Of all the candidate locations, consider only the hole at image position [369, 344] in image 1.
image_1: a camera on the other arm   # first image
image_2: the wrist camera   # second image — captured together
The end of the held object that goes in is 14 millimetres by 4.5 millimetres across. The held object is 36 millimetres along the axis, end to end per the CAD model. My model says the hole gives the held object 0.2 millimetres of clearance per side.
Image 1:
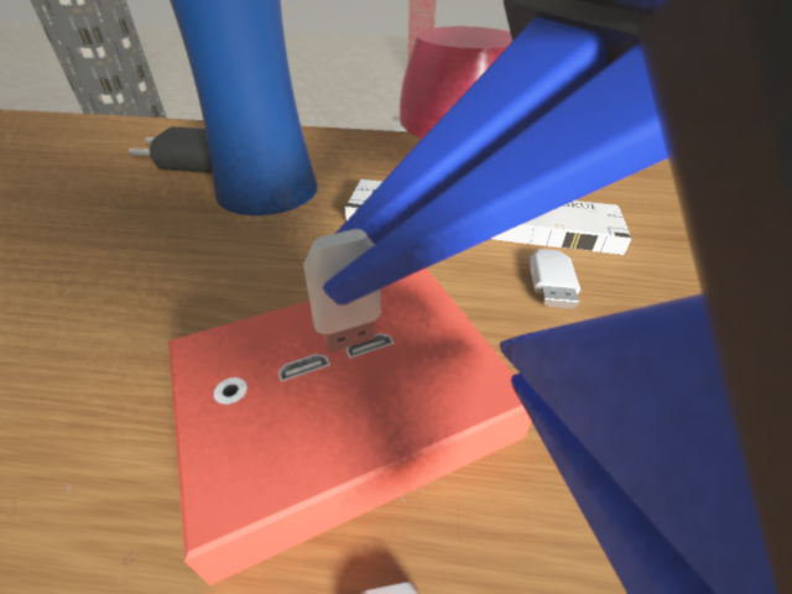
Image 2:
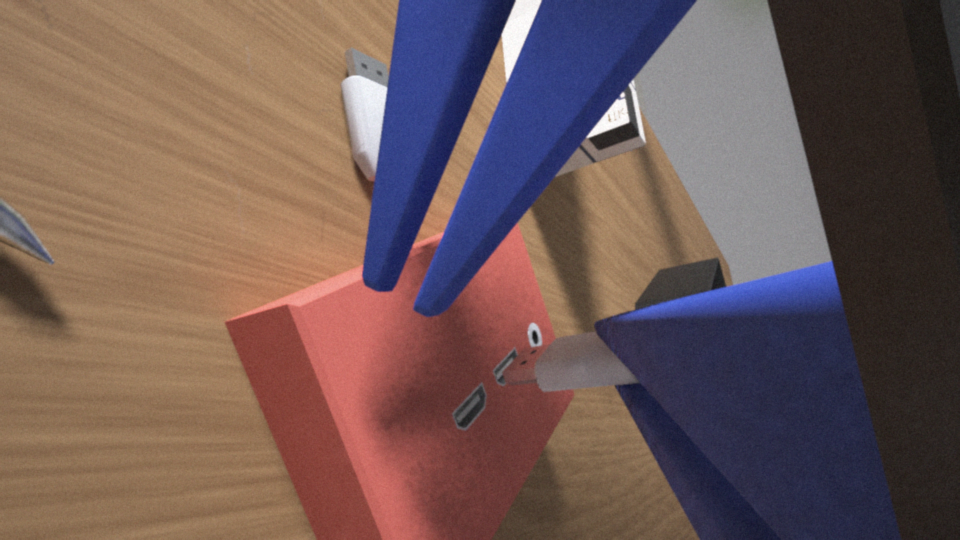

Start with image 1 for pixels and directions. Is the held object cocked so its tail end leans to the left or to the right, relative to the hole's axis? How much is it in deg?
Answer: 0°
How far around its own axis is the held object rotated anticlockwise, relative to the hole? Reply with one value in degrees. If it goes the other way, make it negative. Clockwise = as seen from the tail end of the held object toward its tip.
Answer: -1
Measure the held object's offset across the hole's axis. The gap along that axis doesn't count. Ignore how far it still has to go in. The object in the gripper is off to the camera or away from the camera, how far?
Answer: To the camera, 8 mm.
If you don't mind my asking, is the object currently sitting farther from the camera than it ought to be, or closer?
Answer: closer
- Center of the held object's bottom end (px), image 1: [349, 340]
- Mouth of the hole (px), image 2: [471, 407]
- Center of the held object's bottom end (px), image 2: [516, 367]
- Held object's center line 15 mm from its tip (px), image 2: [573, 360]
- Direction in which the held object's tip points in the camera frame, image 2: [-0.83, 0.22, 0.52]
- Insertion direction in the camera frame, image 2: [-0.83, 0.22, 0.52]
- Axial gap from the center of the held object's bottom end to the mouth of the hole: 11 mm
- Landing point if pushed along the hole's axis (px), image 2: [478, 372]
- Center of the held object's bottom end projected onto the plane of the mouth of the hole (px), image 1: [352, 364]
